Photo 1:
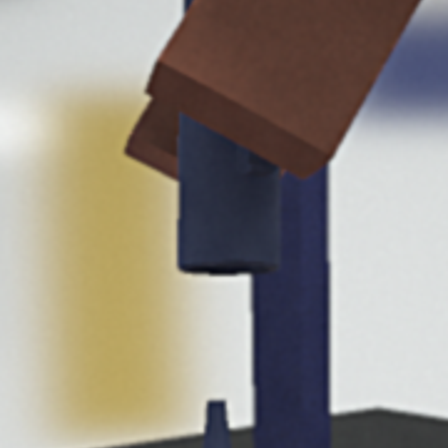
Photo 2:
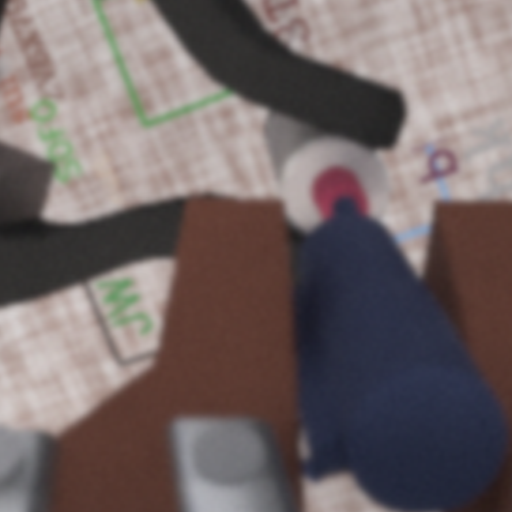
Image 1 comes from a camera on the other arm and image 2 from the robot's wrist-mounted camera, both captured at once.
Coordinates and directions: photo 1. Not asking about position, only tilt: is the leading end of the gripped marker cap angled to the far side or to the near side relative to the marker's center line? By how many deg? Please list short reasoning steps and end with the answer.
If it were straight, the gripped marker cap would be seen about 97° from end-on
It's seen about 97° from end-on
Its rear end leans 97 - 97 = 0°
Final answer: 0°
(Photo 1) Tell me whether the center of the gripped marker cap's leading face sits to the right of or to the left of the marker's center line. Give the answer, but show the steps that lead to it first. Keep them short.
Leading end at (228, 270), marker at (216, 400)
Gap along the axis ≈ 13.2 mm
Pushed straight on, it lands at (230, 400)
Its miss has a component of 14.1 px right
Scale that way ≈ 9.81 px/mm
Offset = 14.1 / 9.81 = 1.4 mm
Final answer: Right
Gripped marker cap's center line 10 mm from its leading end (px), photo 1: (228, 174)
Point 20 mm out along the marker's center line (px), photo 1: (214, 207)
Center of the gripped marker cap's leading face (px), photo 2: (349, 261)
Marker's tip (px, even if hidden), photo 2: (352, 221)
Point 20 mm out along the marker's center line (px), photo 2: (376, 269)
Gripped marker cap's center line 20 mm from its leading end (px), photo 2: (377, 324)
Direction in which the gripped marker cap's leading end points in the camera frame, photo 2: [0.01, -0.34, 0.94]
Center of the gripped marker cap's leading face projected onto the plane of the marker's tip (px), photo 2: (336, 230)
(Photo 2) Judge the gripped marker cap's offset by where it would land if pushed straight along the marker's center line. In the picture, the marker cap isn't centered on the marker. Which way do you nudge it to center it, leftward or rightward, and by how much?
Rightward, 1.8 mm
